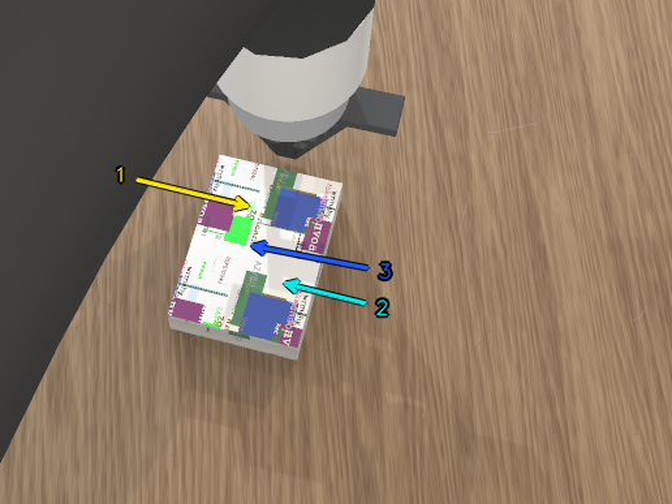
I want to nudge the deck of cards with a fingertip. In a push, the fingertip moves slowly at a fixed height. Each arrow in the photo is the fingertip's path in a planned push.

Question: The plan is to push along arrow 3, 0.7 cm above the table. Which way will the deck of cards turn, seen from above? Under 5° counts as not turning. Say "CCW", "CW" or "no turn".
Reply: CCW
